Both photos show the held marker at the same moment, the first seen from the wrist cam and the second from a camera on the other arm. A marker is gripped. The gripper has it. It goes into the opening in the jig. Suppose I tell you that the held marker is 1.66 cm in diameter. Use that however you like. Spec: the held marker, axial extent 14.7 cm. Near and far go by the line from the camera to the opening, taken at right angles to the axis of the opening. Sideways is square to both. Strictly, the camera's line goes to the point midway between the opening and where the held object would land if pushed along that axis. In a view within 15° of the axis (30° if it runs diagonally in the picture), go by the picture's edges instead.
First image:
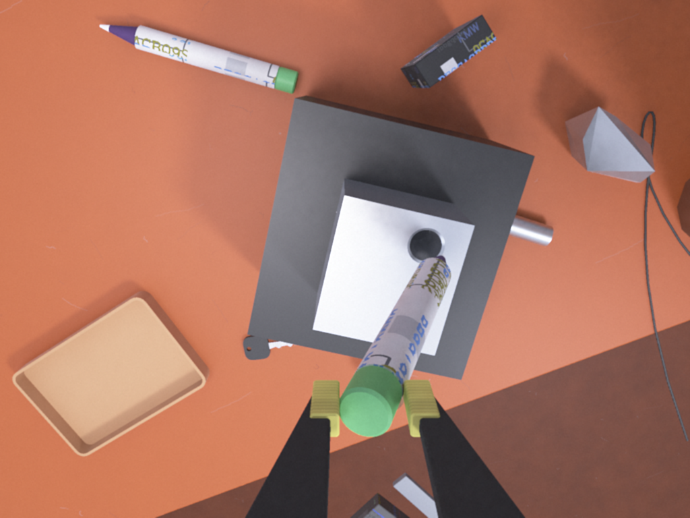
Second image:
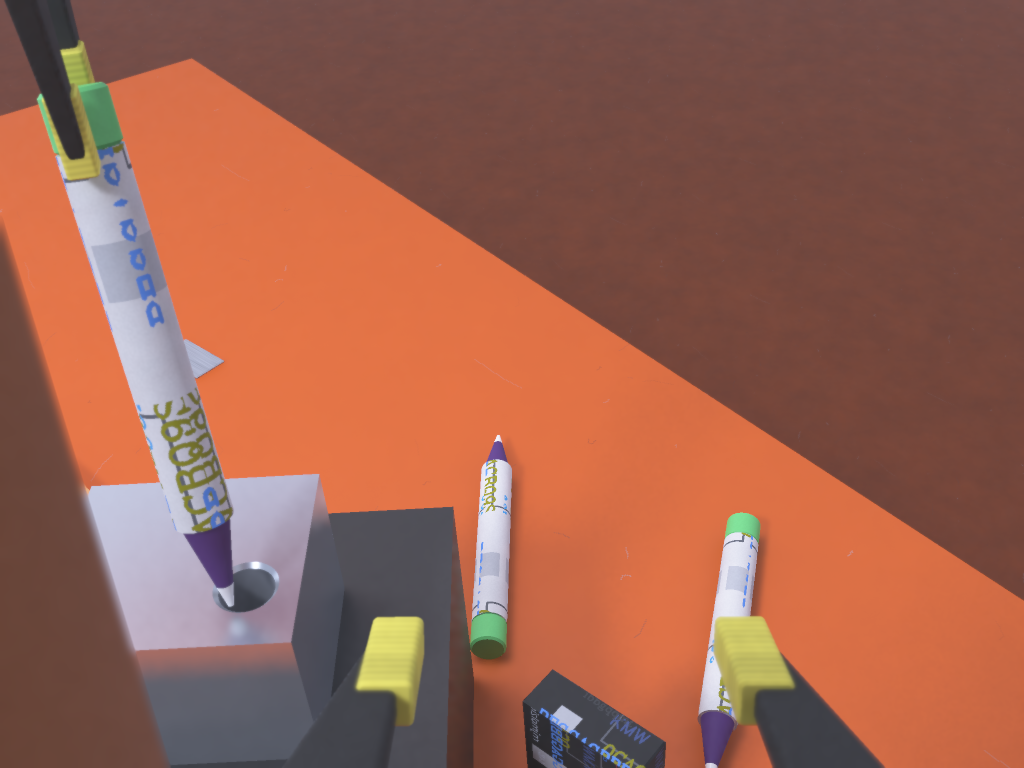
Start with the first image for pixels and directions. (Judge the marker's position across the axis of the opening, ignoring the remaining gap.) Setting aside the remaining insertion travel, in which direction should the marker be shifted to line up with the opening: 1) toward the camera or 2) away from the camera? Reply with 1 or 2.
1
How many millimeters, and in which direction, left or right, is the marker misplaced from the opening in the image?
5.3 mm, right
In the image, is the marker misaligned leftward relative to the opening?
No
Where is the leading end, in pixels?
[442, 255]
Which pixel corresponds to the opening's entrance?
[426, 246]
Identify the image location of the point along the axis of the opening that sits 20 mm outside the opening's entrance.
[431, 257]
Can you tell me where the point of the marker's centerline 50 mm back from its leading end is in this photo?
[425, 290]
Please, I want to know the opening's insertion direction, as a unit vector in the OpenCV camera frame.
[0.00, -0.29, 0.96]
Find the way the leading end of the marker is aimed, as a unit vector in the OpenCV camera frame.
[0.31, -0.32, 0.90]
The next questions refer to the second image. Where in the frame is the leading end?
[231, 604]
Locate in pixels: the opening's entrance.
[246, 586]
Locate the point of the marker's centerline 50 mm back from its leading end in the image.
[183, 449]
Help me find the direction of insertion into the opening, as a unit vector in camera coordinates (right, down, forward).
[0.05, 0.78, 0.62]
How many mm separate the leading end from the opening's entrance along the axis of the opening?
2.9 mm
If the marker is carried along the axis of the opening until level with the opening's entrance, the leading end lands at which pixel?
[233, 611]
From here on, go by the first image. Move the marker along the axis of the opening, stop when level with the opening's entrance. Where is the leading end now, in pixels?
[442, 253]
